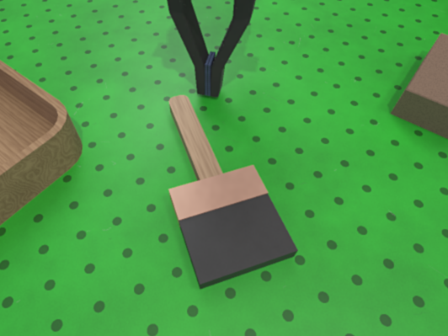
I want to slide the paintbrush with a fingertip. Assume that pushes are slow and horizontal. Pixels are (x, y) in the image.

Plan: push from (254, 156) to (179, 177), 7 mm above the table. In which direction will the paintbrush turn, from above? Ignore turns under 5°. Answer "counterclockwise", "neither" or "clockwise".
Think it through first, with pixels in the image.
In the image, it goes mostly left.
The center of mass is at (216, 191).
The push's line passes above the center of mass.
Pushing left, above the center of mass, turns it counterclockwise.
Answer: counterclockwise
